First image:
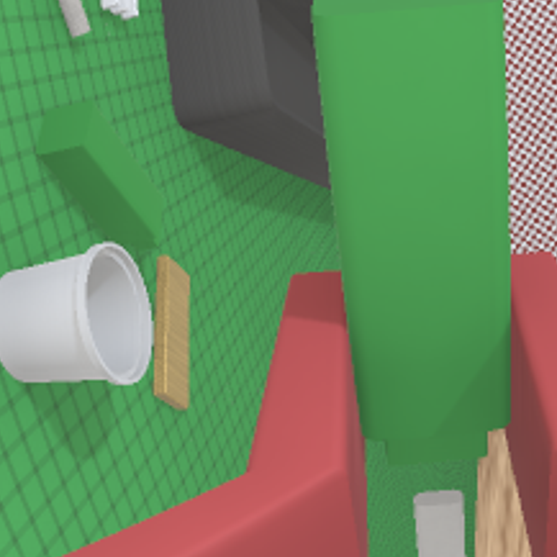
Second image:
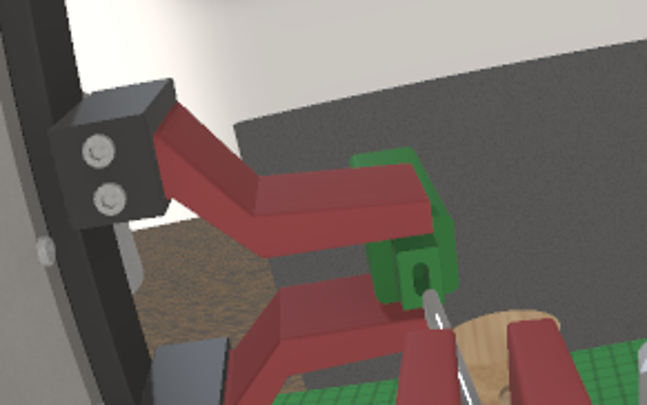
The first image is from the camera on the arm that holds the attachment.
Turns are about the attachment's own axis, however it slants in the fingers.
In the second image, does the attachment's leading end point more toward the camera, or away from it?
Toward
